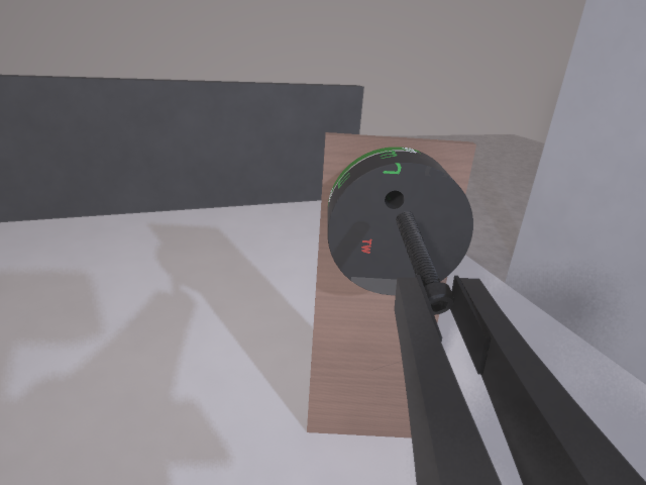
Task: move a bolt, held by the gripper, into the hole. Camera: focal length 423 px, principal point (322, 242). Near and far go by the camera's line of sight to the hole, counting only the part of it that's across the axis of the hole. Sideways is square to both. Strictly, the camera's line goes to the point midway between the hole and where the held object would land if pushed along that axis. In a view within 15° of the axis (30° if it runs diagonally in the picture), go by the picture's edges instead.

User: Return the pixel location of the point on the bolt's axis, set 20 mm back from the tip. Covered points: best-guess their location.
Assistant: (422, 264)
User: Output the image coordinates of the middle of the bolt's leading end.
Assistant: (404, 217)
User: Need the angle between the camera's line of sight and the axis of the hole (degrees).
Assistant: 22
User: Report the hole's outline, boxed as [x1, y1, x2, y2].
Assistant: [384, 190, 404, 209]
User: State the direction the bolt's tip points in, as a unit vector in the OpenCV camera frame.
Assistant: [-0.13, -0.72, 0.69]
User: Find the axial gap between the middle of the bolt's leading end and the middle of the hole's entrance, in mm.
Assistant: 16.2
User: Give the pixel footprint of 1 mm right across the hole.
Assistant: 2.9
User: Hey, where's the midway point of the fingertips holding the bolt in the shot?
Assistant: (434, 290)
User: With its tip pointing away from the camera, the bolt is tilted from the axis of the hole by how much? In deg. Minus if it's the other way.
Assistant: -22
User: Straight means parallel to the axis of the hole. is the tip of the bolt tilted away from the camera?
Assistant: no
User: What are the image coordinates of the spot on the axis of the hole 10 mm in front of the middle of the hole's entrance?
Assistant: (398, 210)
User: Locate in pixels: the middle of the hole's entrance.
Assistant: (394, 199)
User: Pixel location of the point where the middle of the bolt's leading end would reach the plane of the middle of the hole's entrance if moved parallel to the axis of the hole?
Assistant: (397, 200)
